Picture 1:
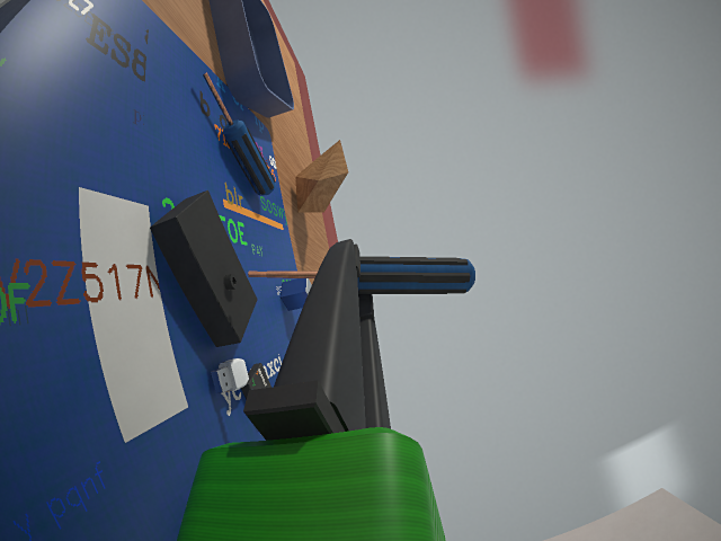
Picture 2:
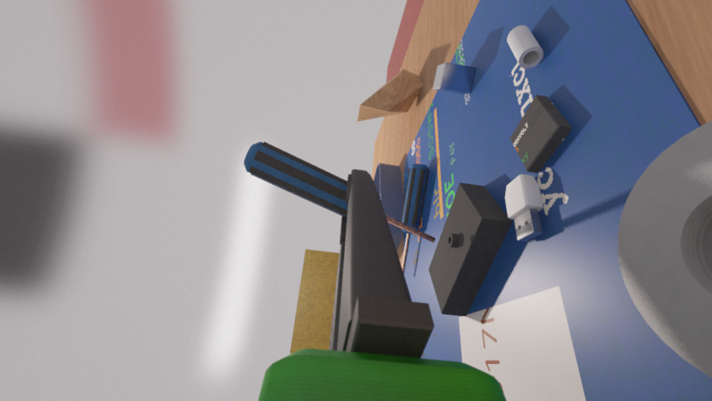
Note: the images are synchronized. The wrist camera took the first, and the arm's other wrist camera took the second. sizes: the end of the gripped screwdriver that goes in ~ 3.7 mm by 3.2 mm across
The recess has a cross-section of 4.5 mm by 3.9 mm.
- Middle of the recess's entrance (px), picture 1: [234, 281]
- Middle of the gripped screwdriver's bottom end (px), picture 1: [248, 274]
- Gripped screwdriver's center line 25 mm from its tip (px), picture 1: [295, 274]
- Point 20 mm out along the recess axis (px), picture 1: [267, 272]
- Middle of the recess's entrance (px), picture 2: [449, 240]
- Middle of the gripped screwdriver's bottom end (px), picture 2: [434, 240]
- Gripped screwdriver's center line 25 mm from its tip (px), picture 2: [399, 224]
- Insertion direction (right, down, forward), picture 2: [0.99, 0.13, 0.08]
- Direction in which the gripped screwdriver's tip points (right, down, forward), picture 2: [0.89, 0.42, 0.17]
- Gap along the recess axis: 9.6 mm
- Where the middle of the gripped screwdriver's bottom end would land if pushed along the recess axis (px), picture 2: [448, 242]
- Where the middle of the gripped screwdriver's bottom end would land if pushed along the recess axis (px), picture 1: [233, 278]
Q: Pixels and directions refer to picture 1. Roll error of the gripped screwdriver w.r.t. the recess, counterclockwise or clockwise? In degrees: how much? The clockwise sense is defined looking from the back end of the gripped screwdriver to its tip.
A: Hard to tell from this view: somewhere between 30° clockwise and 14° counterclockwise. I'd look again from closer, or from another side.
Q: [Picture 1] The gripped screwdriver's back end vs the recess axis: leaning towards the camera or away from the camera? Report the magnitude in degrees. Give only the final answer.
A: 11° away
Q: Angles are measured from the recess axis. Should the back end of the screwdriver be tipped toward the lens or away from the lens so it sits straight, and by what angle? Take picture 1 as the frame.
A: Toward the lens, 11°
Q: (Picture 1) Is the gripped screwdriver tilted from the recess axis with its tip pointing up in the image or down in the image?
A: Up
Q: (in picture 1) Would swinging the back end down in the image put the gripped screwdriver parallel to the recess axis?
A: No
